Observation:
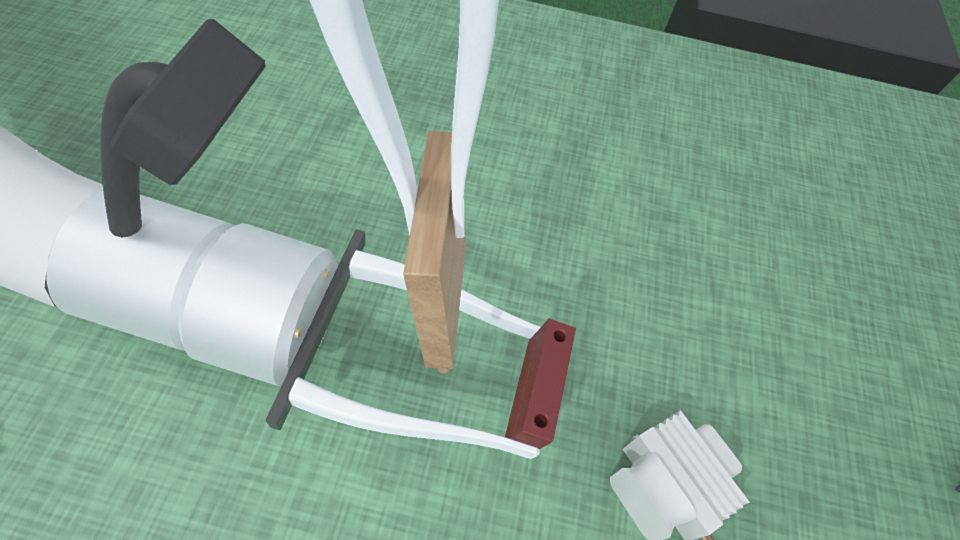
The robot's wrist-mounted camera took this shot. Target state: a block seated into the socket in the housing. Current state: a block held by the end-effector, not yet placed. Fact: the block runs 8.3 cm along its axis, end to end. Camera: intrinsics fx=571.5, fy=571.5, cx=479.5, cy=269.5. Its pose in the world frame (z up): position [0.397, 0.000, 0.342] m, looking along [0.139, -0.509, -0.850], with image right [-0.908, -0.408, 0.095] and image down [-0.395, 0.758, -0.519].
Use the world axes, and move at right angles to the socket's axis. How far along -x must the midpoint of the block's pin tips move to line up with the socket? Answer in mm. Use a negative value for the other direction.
56
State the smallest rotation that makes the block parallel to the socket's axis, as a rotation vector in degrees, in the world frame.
[1, -16, 0]
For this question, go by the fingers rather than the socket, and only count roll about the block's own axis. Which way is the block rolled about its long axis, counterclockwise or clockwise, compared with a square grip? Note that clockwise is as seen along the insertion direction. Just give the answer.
Clockwise
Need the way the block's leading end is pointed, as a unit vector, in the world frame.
[-0.11, -0.02, -0.99]
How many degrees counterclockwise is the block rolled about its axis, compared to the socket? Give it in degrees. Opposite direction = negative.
10.9
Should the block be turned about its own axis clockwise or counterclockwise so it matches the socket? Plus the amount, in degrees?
Clockwise, 10.9 degrees
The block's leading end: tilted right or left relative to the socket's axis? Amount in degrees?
Right, 14.6 degrees
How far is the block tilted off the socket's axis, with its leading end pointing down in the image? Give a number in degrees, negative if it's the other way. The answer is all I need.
5.3
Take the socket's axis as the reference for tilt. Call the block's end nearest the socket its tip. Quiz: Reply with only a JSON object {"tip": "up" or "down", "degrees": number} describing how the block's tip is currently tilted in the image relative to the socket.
{"tip": "down", "degrees": 5.3}
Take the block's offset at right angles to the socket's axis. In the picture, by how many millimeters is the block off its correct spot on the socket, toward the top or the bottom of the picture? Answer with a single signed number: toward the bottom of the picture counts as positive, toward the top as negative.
-13 mm
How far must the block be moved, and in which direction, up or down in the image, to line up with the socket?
13 mm down
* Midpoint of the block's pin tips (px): (449, 319)
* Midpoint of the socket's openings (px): (551, 376)
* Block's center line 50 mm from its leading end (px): (440, 255)
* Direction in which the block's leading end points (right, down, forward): [0.02, 0.54, 0.84]
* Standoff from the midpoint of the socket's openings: 28 mm
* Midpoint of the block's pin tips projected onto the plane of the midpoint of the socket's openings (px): (438, 341)
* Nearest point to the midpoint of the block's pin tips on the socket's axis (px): (572, 358)
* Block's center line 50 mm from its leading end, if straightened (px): (475, 267)
